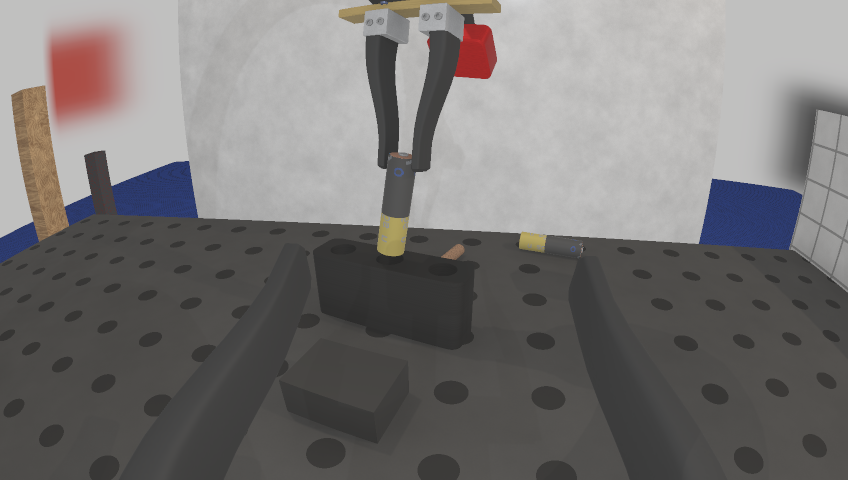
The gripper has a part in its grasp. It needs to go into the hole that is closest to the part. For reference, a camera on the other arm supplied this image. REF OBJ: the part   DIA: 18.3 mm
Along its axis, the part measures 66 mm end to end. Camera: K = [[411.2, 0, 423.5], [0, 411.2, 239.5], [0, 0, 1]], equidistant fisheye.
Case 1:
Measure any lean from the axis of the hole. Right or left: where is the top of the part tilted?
right

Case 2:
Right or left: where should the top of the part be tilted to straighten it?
left

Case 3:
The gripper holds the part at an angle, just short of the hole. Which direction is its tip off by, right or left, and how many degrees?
Left, 9 degrees

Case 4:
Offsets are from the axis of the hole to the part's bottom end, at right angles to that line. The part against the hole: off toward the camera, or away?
toward the camera

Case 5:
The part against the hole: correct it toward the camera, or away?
away

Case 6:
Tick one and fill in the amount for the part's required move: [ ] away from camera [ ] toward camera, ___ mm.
Away from camera, 6.6 mm
